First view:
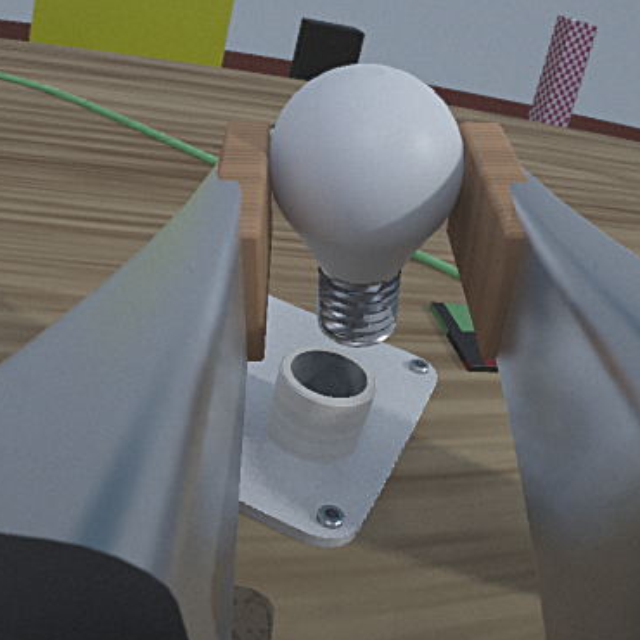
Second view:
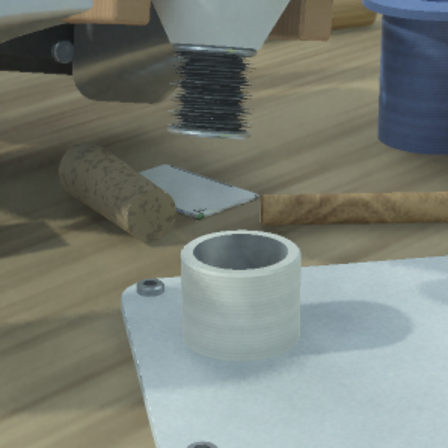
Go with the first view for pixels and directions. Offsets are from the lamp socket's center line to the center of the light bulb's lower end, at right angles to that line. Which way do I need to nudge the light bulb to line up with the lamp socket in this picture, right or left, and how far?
Left, 2 mm

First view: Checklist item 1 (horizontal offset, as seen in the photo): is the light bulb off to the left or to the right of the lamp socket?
Right

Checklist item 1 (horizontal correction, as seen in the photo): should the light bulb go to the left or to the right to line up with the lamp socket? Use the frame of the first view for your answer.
Left

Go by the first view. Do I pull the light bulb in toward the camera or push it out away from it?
Push it out away from the camera, 8 mm.

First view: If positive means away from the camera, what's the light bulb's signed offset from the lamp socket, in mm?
-8 mm

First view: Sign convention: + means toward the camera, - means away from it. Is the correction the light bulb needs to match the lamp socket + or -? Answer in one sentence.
The correction is -.

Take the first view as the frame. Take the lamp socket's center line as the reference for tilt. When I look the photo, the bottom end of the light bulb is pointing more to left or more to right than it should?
right

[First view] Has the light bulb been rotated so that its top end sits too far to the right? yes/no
no

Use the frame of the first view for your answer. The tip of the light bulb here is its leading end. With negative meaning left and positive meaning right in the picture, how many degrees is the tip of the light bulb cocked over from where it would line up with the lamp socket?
10°

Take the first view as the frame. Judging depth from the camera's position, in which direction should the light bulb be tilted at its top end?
Away from the camera's position
